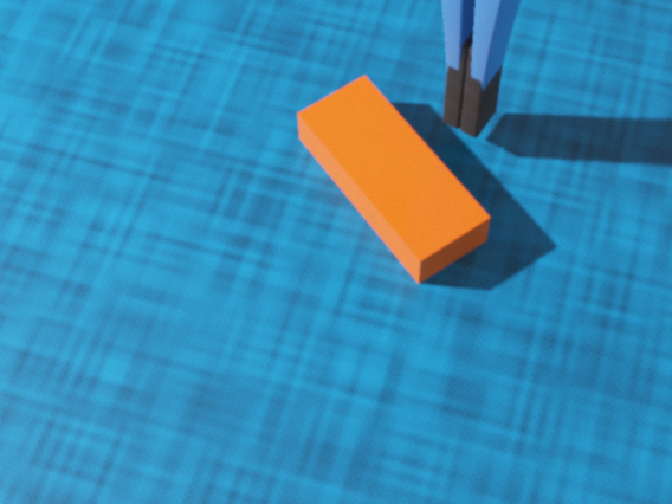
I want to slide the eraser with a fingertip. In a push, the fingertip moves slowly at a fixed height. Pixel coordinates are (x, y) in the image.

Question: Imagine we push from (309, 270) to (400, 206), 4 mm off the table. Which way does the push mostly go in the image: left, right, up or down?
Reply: right

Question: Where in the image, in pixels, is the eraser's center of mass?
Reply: (390, 176)

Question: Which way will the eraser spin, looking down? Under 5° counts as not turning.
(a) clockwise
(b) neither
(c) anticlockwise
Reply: c
